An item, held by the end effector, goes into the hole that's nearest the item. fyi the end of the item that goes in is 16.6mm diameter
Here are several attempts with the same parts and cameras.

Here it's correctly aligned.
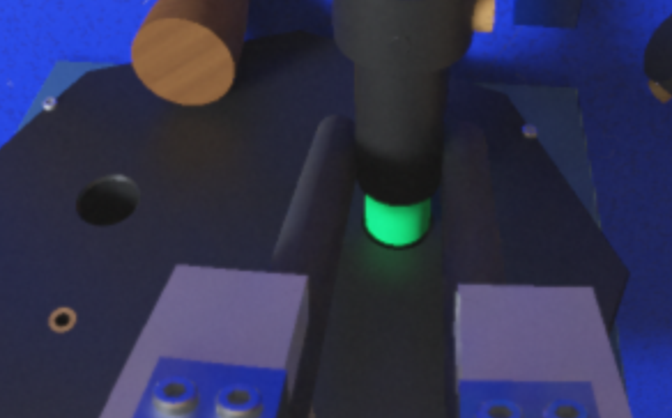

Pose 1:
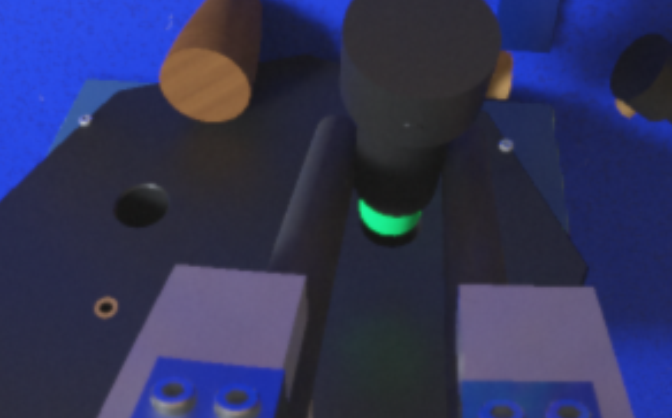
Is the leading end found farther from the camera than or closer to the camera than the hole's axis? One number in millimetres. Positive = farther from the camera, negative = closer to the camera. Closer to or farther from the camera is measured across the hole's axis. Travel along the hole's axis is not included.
-17

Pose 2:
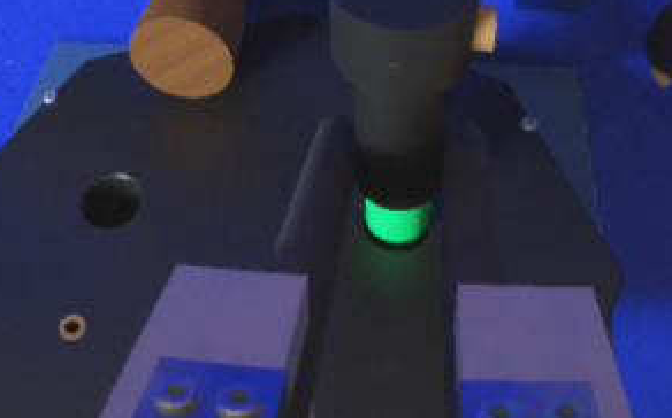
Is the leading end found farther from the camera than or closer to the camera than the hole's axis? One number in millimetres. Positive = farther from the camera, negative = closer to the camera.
0

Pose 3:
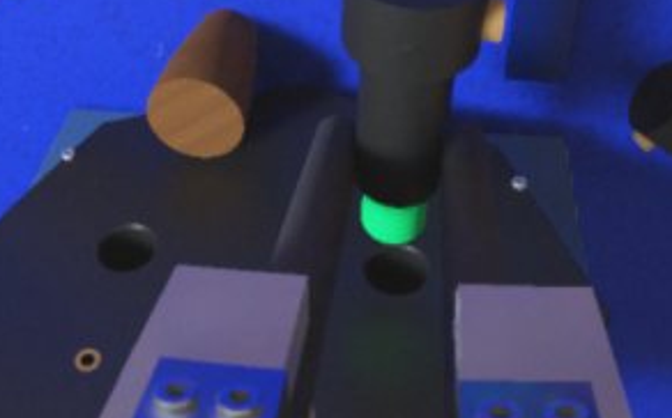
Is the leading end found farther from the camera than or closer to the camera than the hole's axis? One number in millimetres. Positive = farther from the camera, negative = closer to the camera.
-1
